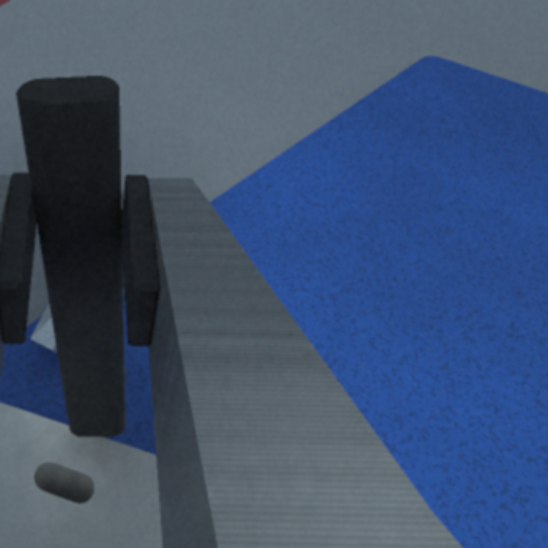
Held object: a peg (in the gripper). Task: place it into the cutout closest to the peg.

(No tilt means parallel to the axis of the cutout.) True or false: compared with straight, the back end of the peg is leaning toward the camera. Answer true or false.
true
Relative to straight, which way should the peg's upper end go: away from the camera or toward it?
Its upper end should go away from the camera.
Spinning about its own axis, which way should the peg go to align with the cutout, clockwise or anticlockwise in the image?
It should go clockwise.
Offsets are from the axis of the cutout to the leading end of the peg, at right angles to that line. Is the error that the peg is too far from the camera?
Yes
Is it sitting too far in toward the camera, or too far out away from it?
Too far out away from it
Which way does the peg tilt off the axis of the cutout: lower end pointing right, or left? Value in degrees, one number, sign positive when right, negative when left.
4
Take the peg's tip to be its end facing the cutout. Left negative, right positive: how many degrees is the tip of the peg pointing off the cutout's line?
4°
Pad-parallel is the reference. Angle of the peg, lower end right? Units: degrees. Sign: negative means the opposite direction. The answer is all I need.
4
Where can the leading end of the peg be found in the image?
(97, 425)
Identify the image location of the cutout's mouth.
(64, 482)
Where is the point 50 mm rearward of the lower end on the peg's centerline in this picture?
(78, 212)
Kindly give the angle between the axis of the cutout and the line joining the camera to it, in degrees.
24°
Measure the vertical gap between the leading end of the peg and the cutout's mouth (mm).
2 mm
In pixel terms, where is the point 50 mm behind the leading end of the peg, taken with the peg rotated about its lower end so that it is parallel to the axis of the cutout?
(112, 200)
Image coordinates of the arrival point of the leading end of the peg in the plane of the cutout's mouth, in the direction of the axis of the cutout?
(96, 430)
